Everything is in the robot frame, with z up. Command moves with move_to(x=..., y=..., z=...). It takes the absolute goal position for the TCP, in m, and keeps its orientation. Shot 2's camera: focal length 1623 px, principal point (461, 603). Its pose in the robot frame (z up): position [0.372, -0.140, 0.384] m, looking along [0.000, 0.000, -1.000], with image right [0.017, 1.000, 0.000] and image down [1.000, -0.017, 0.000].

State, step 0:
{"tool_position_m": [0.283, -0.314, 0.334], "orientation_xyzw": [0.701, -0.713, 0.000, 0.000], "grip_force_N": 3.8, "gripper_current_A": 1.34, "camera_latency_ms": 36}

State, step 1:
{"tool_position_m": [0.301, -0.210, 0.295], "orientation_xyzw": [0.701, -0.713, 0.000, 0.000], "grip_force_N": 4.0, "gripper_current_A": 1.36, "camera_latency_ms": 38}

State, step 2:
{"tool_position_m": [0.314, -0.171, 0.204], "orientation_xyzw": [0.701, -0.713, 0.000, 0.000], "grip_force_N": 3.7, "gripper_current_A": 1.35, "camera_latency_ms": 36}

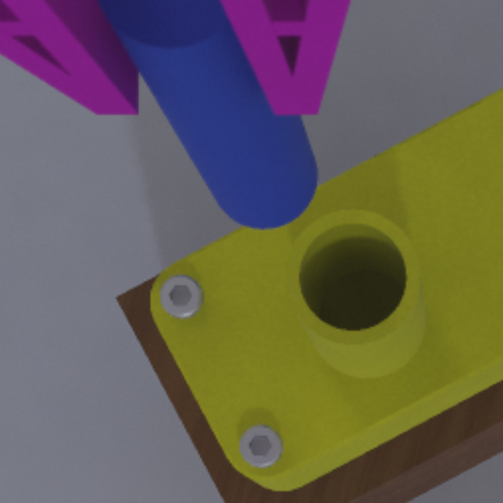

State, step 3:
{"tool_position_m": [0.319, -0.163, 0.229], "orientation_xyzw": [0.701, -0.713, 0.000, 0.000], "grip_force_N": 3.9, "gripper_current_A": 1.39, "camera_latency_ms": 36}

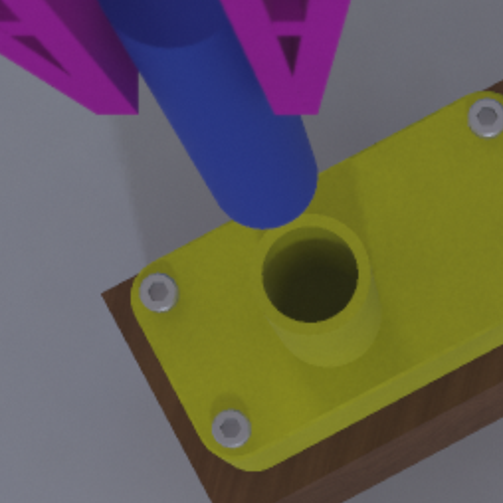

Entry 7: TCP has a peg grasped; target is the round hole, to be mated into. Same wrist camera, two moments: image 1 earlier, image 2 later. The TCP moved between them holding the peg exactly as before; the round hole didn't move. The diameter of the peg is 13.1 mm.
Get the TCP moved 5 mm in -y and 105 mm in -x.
move_to(x=0.214, y=-0.168, z=0.229)
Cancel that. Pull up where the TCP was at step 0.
[0.283, -0.314, 0.334]
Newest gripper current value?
1.39 A
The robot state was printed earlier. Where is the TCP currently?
[0.319, -0.163, 0.229]
